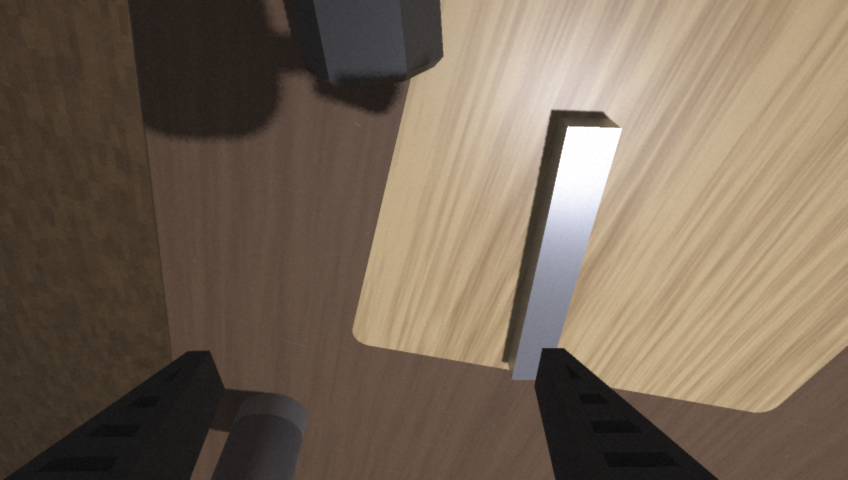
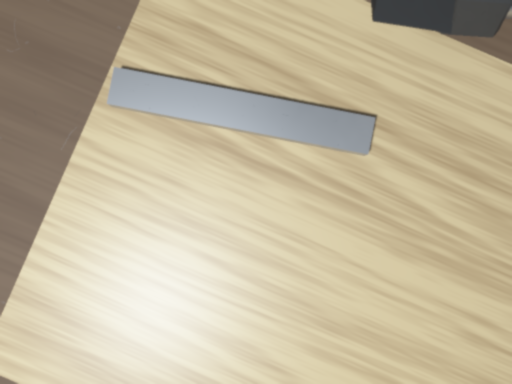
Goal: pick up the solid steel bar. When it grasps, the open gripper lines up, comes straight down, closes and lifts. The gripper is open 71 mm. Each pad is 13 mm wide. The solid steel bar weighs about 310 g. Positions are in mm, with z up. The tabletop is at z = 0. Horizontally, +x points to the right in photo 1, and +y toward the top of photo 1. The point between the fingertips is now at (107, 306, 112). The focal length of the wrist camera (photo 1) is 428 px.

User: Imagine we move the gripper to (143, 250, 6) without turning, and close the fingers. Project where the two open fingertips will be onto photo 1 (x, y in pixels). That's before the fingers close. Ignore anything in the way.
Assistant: (404, 274) and (545, 273)

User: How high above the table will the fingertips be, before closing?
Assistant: 6 mm

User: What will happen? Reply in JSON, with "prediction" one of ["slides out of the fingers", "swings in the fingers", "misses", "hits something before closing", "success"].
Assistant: {"prediction": "hits something before closing"}
